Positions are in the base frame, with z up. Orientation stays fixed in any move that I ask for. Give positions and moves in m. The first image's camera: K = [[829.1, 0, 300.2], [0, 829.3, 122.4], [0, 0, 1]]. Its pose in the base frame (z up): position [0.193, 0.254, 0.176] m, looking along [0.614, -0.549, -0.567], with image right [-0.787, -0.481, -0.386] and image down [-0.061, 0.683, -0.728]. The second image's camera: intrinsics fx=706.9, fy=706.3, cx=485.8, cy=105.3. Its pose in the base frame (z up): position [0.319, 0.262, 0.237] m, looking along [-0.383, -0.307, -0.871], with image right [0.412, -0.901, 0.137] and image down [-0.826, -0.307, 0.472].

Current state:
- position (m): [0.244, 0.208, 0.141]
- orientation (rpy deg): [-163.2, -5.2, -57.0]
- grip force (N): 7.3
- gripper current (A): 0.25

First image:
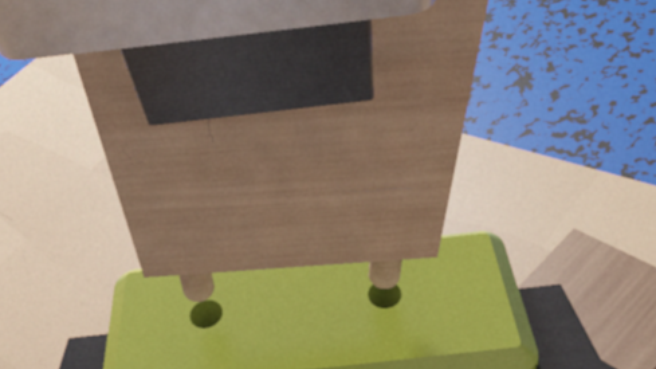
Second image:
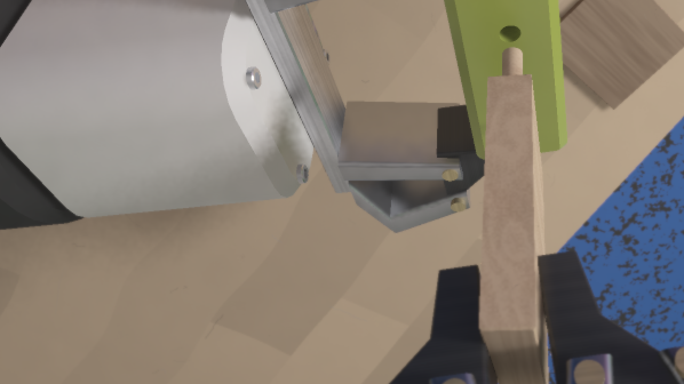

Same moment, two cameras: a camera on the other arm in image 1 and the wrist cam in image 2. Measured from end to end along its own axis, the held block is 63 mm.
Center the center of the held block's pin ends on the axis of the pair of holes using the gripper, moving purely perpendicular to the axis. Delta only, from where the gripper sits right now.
[0.000, 0.000, 0.000]

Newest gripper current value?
0.25 A

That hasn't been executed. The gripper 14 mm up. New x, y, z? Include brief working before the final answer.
Now at [0.244, 0.208, 0.141]
Move by [0.000, 0.000, 0.014]
x: 0.244 + 0.000 = 0.244
y: 0.208 + 0.000 = 0.208
z: 0.141 + 0.014 = 0.155
So: [0.244, 0.208, 0.155]
